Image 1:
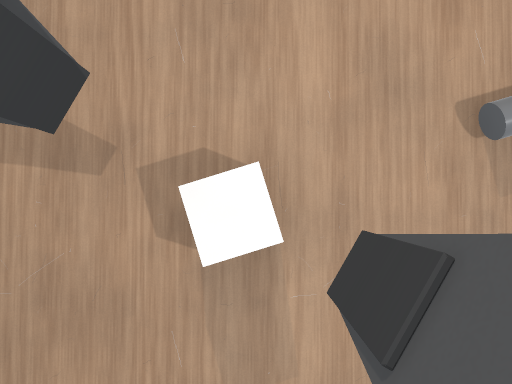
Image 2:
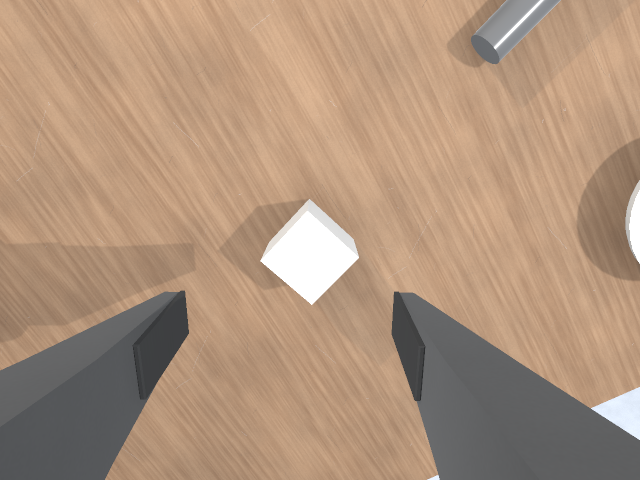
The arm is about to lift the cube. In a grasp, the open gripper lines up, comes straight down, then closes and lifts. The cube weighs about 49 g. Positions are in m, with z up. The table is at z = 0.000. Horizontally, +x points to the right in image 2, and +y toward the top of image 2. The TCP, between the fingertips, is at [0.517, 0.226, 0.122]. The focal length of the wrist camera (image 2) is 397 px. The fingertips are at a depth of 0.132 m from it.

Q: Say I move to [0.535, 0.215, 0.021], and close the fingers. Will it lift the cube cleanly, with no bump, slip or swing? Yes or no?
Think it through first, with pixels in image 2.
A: Open fingertips: [274, 252] and [390, 253]
Their height above the table: 0.021 m
Way in: a finger hits the cube at [270, 250].
Answer: No
